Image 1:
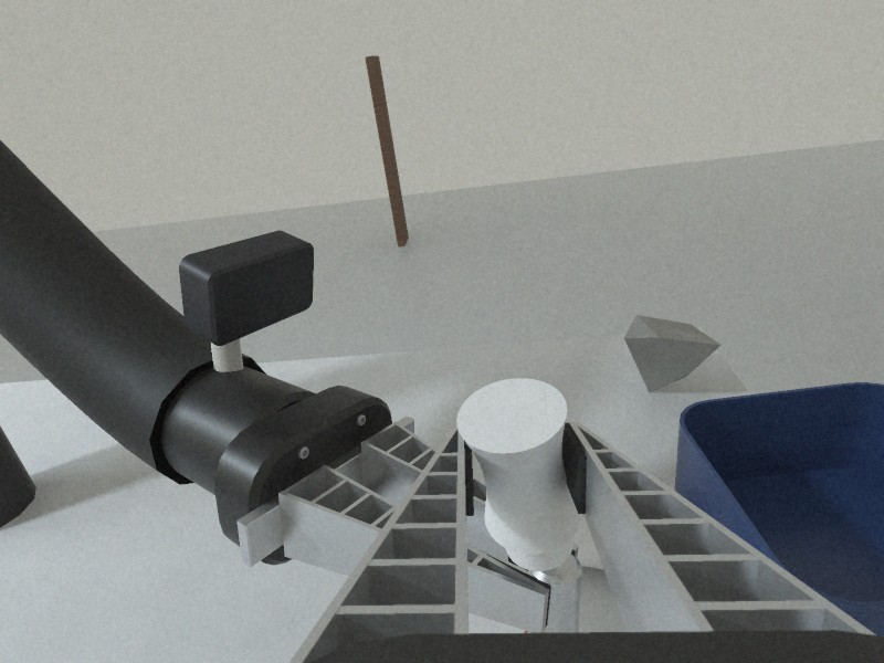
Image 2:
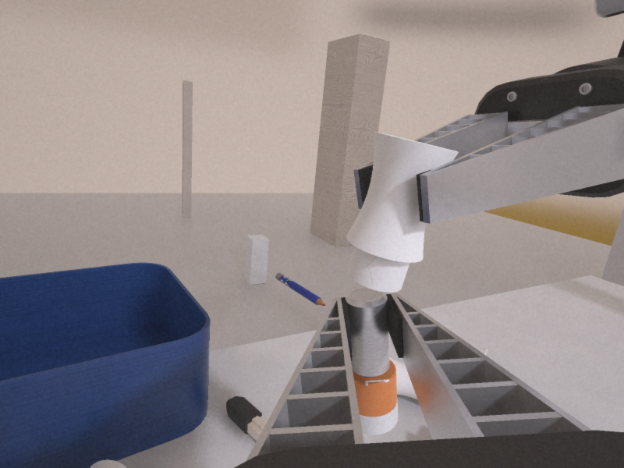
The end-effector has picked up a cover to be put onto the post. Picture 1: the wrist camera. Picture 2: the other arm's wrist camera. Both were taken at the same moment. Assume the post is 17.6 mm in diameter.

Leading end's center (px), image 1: [539, 540]
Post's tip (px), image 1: [554, 561]
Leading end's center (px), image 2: [374, 279]
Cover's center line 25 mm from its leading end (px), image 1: [527, 489]
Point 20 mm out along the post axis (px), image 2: [364, 250]
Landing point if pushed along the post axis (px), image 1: [538, 562]
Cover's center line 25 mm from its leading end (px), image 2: [391, 222]
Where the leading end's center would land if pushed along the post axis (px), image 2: [374, 298]
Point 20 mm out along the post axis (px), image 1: [556, 510]
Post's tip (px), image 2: [366, 294]

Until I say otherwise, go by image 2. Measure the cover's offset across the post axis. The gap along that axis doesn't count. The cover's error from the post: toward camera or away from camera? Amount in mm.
Toward camera, 4.1 mm.
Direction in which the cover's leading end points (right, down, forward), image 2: [-0.22, 0.93, 0.29]

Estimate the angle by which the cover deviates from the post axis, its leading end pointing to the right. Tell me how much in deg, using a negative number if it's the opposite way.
-18

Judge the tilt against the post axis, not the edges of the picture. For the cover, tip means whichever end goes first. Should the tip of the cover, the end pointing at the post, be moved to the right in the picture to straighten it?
Yes
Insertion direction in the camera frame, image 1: [0.04, 0.95, 0.30]
